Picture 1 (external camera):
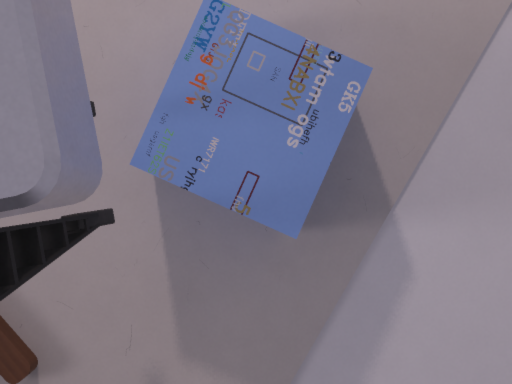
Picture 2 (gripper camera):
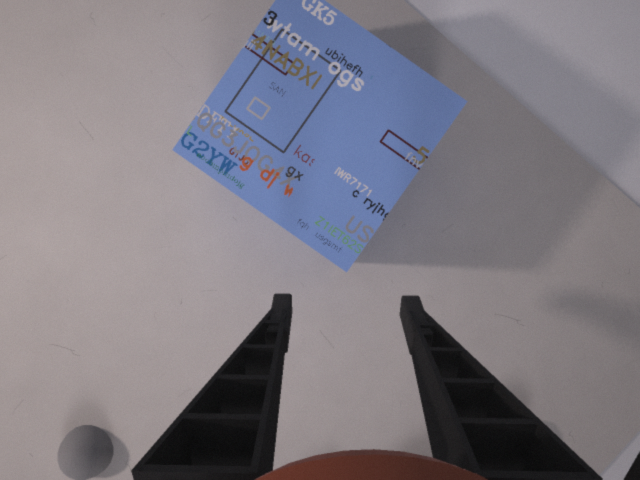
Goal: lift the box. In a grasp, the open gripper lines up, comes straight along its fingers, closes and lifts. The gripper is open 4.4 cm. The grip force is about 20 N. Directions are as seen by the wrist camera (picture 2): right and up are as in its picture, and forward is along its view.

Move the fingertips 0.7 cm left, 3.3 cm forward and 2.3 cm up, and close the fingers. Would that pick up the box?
No

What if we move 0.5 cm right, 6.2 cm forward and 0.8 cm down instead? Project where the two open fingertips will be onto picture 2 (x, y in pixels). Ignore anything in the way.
(308, 301) and (387, 302)

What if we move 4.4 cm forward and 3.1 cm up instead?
(297, 229) and (383, 230)
